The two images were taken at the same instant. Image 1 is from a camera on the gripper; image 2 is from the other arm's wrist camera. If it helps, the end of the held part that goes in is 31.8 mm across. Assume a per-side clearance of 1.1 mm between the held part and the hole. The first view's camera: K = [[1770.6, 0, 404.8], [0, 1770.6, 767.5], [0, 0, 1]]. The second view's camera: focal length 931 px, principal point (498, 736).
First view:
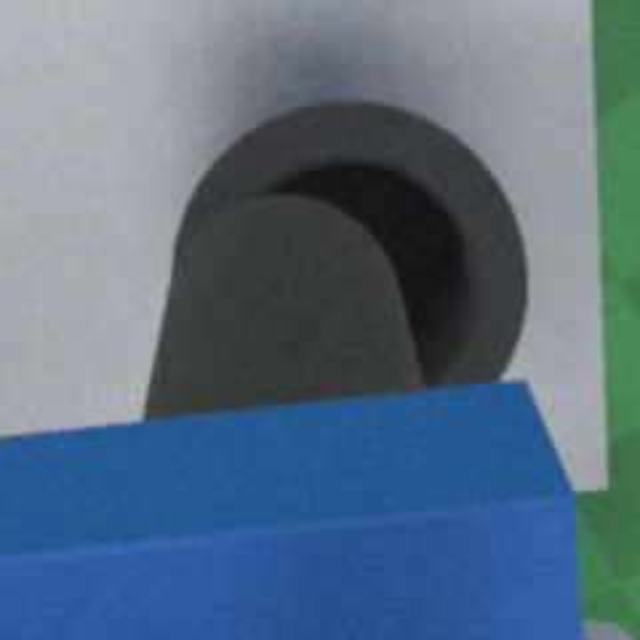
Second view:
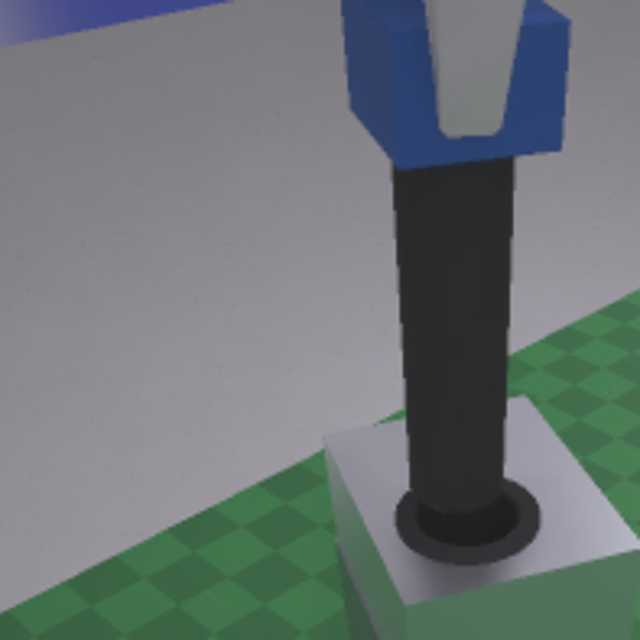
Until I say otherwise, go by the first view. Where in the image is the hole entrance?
(350, 291)
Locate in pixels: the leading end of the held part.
(284, 311)
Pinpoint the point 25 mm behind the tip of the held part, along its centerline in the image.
(285, 363)
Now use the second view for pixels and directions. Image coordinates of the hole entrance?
(468, 513)
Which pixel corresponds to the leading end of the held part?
(456, 488)
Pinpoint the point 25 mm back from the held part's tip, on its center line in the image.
(456, 422)
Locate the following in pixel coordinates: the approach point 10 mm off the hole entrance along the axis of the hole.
(467, 488)
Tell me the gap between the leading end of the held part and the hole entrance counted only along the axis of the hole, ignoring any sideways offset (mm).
4
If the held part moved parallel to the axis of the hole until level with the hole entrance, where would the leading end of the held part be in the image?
(457, 498)
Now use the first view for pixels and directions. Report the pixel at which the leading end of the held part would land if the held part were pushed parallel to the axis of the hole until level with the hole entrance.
(285, 302)
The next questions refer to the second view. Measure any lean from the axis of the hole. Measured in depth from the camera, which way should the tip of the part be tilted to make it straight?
Toward the camera
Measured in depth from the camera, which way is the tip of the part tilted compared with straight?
Away from the camera
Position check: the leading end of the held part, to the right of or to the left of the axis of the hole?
Left
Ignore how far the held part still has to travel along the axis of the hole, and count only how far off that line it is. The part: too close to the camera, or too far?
Too far
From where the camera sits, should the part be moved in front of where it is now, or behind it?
in front
